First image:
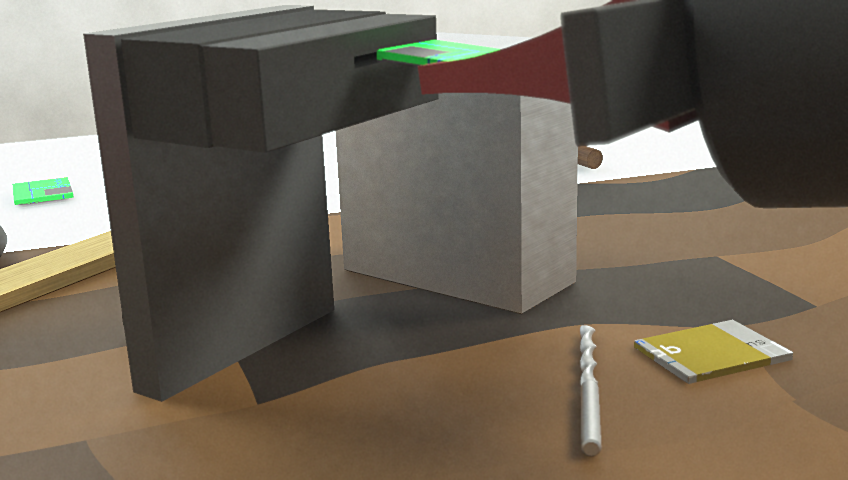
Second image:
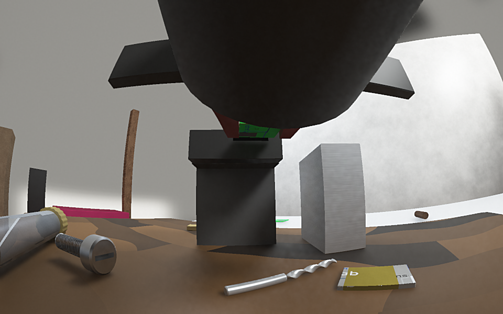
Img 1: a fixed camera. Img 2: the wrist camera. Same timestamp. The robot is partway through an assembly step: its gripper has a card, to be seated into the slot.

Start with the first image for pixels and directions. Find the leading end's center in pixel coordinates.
(407, 49)
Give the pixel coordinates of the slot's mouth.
(386, 55)
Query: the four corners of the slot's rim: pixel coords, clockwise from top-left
(353, 56), (415, 43), (416, 54), (354, 68)
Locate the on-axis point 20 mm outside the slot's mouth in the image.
(458, 59)
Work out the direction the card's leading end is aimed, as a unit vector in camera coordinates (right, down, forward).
[-0.83, -0.22, 0.52]
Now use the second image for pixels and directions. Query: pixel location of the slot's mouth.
(250, 139)
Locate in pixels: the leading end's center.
(256, 135)
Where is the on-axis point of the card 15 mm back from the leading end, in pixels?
(258, 130)
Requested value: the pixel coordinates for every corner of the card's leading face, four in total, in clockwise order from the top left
(238, 134), (273, 135), (274, 138), (238, 137)
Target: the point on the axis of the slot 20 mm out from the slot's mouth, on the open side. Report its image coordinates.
(253, 129)
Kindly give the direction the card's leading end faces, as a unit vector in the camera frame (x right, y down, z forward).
[-0.07, 0.13, 0.99]
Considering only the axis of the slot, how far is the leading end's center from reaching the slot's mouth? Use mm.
3 mm
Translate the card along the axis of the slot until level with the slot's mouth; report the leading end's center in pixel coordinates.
(256, 137)
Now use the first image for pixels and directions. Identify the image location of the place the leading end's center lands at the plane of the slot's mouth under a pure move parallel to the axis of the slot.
(395, 48)
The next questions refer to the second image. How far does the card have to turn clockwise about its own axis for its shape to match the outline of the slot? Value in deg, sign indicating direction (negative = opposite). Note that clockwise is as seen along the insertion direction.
-1
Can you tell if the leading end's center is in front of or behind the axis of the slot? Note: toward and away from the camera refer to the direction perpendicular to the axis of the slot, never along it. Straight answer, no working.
Behind
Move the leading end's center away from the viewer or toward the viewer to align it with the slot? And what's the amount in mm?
2 mm toward
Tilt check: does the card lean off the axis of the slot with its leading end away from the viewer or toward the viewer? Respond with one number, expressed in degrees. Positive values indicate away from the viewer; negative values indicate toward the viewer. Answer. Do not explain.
+4
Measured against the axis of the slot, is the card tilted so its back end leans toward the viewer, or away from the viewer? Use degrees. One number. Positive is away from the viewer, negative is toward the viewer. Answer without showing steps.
-4
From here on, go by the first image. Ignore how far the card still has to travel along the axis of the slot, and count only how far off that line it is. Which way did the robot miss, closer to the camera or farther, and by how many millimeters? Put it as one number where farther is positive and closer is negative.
+3 mm
